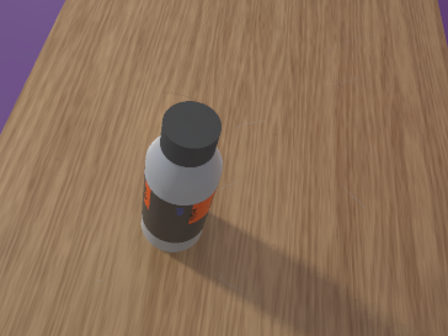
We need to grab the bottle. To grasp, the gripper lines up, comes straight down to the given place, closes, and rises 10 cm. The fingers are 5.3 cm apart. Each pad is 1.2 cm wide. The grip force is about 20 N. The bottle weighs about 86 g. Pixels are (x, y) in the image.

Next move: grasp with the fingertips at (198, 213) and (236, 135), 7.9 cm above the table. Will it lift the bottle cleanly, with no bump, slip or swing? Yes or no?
No
